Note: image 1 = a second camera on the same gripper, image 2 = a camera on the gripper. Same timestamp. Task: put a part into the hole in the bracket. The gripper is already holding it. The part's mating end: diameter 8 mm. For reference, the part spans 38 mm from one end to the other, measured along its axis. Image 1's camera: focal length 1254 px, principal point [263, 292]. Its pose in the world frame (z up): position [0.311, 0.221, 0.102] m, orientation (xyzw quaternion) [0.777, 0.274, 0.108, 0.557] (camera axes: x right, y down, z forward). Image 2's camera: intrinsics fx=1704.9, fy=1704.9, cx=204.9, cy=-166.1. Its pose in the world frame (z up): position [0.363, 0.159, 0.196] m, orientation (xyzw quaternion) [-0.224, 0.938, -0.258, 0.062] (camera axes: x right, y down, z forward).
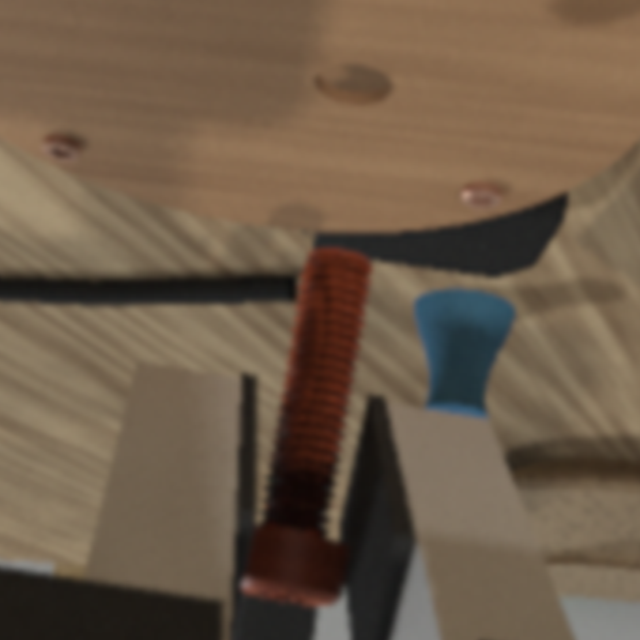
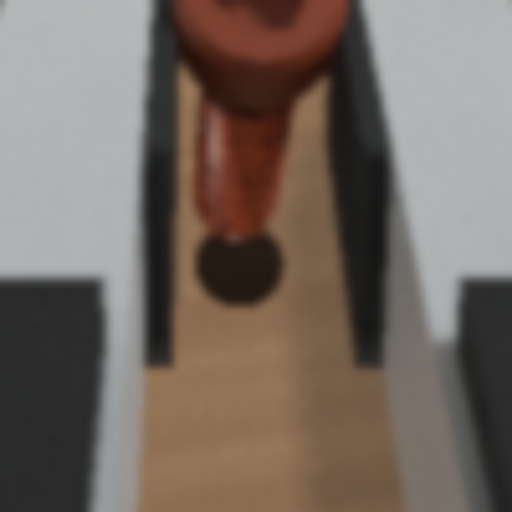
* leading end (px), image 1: [340, 260]
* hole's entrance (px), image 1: [353, 84]
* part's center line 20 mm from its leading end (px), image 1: [309, 432]
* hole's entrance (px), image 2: [239, 262]
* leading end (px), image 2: [234, 198]
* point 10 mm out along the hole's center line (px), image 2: [241, 231]
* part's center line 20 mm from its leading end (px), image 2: [247, 100]
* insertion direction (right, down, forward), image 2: [0.00, 0.51, 0.86]
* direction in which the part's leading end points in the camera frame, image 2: [-0.04, 0.57, 0.82]
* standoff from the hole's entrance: 23 mm
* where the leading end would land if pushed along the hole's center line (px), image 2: [231, 273]
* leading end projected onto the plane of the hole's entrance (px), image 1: [362, 81]
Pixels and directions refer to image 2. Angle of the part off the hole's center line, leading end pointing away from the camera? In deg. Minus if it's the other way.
-4
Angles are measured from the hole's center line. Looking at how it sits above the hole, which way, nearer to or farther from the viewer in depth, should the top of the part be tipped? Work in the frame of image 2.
Toward the viewer
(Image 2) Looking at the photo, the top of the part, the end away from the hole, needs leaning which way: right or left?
left
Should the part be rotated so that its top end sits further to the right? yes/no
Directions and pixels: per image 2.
no
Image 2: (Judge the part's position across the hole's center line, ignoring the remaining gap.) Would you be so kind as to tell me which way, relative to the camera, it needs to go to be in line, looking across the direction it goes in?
Away from the camera
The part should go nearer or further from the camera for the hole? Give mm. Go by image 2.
Further, 1 mm.
